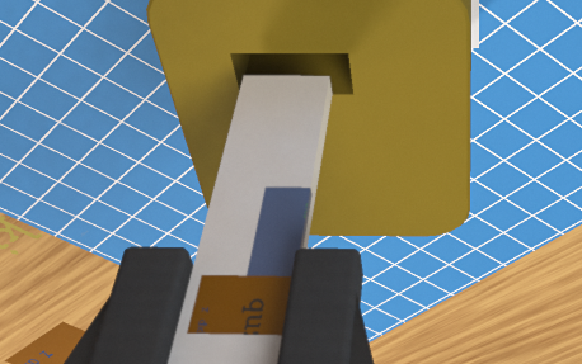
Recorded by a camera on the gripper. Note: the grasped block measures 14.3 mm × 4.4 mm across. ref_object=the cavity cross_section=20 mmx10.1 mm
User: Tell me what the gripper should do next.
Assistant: It's lined up and straight, so slide it straight in.
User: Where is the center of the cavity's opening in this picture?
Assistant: (293, 74)
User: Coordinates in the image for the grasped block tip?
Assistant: (289, 80)
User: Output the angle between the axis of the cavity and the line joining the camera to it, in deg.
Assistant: 47°
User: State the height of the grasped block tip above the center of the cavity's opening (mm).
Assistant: 3.3 mm
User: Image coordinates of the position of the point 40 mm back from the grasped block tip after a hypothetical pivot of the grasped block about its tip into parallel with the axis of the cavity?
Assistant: (246, 290)
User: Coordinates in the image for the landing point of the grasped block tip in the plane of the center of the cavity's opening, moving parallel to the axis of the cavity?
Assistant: (292, 66)
